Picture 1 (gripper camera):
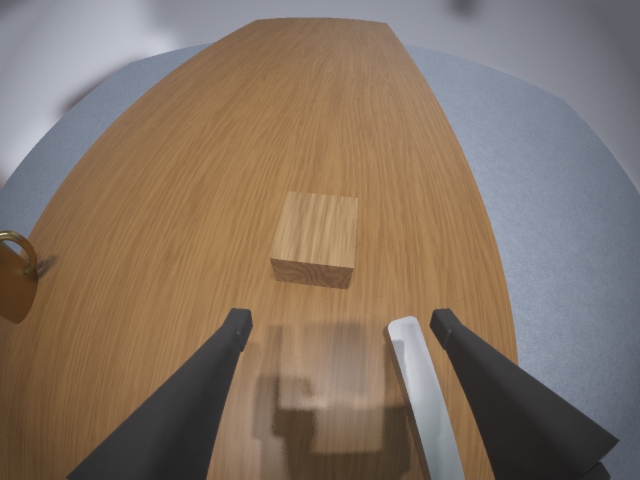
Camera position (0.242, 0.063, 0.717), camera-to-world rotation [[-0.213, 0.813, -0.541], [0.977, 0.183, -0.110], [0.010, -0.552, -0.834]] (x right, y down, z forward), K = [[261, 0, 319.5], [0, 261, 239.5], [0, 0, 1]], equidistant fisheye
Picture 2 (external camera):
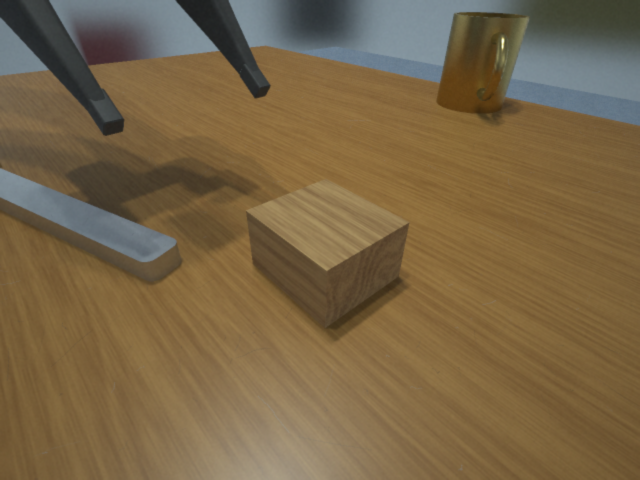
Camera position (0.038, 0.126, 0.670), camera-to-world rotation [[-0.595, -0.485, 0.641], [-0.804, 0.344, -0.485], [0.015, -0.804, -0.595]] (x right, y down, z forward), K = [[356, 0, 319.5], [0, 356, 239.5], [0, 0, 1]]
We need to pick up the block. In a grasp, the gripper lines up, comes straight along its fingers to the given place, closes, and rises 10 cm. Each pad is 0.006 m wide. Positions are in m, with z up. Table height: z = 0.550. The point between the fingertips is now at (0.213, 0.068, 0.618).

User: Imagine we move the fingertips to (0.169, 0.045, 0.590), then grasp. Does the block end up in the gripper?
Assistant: No

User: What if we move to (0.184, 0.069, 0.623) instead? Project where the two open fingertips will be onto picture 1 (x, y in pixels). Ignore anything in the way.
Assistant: (274, 250) and (437, 252)

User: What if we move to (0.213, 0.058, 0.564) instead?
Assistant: (258, 340) and (380, 341)
